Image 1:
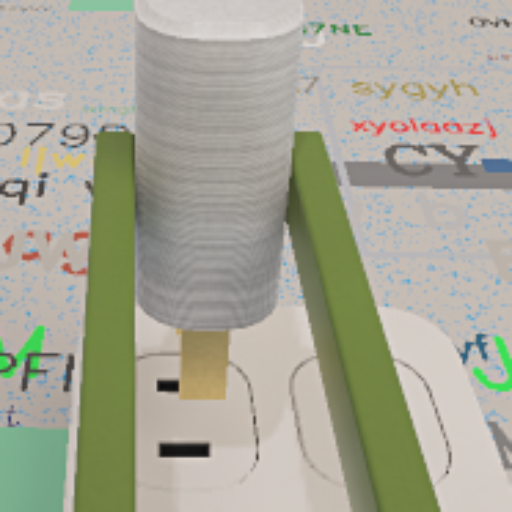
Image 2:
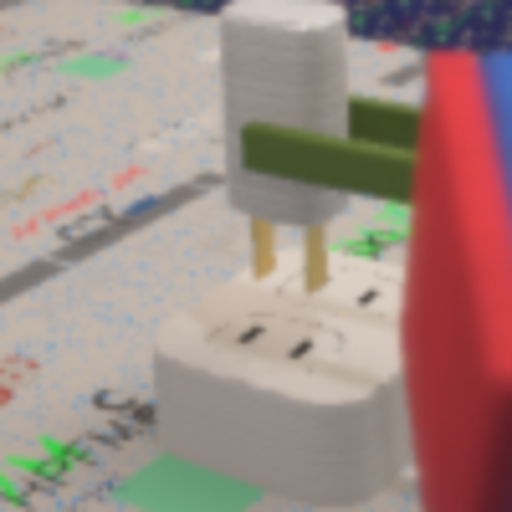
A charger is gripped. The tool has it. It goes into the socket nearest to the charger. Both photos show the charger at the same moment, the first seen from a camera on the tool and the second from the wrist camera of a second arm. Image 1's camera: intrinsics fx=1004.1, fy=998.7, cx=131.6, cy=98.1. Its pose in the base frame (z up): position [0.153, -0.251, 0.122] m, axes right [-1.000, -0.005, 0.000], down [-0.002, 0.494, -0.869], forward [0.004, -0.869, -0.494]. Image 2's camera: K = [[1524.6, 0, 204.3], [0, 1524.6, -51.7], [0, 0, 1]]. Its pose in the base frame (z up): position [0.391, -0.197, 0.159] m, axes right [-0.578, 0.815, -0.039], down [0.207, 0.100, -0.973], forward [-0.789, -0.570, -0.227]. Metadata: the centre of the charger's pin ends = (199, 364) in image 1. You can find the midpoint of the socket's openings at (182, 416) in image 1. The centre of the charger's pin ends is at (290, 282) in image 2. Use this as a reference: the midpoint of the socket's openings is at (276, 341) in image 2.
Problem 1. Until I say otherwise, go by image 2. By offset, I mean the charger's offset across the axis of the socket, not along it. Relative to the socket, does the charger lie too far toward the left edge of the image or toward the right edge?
It lies too far toward the right edge.
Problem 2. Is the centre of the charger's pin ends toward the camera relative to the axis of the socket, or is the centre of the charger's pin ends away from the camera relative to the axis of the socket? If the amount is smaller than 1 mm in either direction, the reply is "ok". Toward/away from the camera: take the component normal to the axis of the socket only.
ok
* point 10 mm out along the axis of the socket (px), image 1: (184, 368)
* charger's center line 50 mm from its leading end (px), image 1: (213, 55)
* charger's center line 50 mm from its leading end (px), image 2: (283, 53)
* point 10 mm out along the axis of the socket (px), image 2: (274, 298)
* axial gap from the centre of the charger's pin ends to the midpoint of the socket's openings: 1.34 cm
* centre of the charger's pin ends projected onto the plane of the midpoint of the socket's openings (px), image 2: (291, 341)
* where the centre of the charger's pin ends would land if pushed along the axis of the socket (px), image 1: (196, 430)
